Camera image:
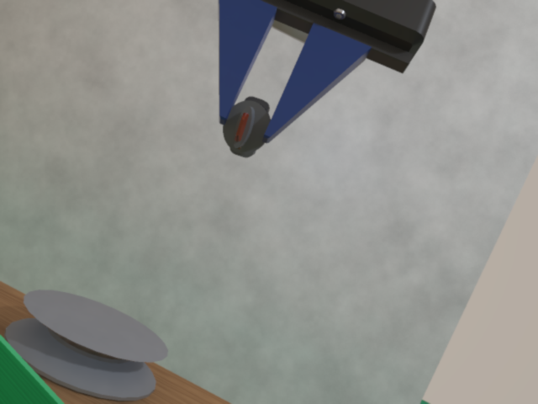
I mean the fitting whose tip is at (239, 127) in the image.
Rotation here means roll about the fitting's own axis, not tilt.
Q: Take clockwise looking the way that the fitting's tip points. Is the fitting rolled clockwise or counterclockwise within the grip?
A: clockwise
